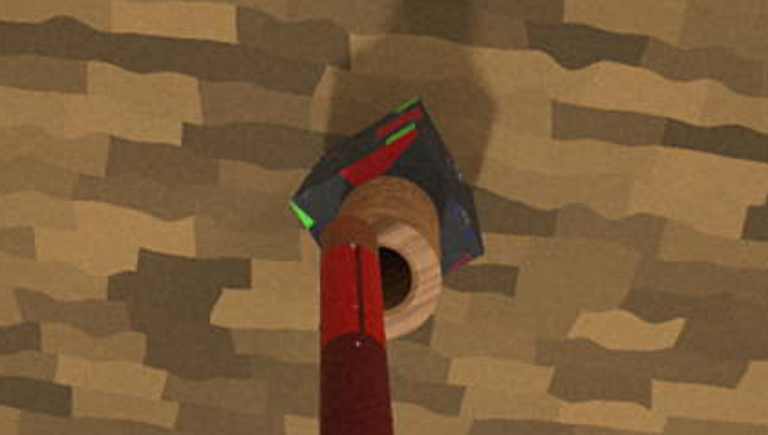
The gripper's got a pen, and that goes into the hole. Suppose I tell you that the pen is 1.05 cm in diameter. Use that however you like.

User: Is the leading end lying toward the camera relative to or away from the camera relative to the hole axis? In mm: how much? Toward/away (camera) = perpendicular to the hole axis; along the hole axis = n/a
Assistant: Toward, 8.2 mm
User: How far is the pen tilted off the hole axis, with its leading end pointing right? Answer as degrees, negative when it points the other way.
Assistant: -9
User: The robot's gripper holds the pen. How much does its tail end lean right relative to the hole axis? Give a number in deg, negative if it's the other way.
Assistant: +9
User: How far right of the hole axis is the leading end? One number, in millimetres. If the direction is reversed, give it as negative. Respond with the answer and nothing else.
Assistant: -7.5
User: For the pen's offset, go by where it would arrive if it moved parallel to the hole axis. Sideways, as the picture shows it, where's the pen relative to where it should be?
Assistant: Too far left
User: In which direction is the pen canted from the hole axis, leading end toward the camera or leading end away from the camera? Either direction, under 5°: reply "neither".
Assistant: Toward
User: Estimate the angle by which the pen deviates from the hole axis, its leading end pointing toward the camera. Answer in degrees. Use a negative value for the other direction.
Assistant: +14
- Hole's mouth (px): (378, 280)
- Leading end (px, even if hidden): (348, 238)
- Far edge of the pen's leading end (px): (343, 257)
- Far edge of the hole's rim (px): (370, 311)
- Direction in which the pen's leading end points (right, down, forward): [-0.09, -0.61, 0.79]
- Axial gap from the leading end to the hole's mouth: 6.3 mm
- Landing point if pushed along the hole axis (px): (351, 230)
